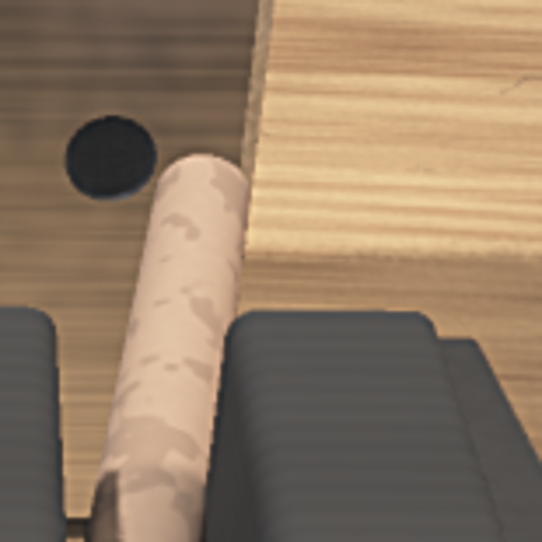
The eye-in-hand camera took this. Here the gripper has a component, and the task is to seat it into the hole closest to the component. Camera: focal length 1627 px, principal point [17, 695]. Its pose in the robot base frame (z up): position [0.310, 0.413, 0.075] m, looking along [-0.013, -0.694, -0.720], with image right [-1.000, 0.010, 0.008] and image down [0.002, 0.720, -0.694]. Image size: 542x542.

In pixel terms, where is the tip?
[202, 198]
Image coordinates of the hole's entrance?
[110, 159]
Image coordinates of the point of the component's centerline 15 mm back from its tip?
[174, 368]
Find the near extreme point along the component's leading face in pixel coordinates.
[197, 155]
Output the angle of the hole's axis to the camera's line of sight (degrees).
28
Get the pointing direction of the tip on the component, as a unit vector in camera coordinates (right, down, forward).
[0.17, -0.74, 0.65]
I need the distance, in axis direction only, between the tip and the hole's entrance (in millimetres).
8
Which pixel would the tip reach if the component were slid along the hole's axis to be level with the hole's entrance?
[191, 131]
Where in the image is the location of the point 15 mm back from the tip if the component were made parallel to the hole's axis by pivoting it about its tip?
[231, 359]
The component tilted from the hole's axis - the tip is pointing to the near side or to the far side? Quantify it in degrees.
1° to the near side
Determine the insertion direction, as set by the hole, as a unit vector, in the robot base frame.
[0.00, -1.00, 0.00]
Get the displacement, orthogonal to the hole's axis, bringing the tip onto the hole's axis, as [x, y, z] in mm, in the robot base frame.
[4.5, 0.0, -1.7]
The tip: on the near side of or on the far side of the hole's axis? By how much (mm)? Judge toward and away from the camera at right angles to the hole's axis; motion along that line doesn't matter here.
1 mm to the near side
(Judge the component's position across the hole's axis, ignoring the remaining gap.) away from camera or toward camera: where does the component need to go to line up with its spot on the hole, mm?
away from camera, 1 mm
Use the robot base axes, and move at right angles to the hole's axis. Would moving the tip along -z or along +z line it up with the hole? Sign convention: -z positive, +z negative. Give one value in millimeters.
2
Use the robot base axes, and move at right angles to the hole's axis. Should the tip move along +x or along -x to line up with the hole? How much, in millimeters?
5 mm +x
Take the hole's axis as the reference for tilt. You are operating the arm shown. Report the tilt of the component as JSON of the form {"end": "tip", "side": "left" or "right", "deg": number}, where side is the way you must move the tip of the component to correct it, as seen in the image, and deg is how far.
{"end": "tip", "side": "left", "deg": 10}
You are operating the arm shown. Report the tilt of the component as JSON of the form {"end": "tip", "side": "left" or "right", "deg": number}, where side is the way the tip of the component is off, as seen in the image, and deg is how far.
{"end": "tip", "side": "right", "deg": 10}
